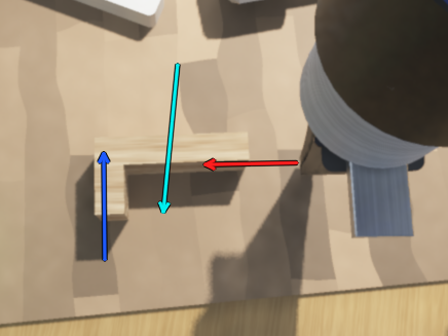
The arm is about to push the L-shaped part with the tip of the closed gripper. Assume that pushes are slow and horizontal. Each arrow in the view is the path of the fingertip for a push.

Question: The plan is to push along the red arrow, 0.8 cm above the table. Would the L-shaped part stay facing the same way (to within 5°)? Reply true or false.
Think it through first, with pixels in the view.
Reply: The push goes from (296, 162) to (205, 164).
In the view, it goes mostly left.
The center of mass is at (157, 163).
The push's line passes through the center of mass.
Pushing left, through the center of mass, slides it with almost no turn.
Answer: true
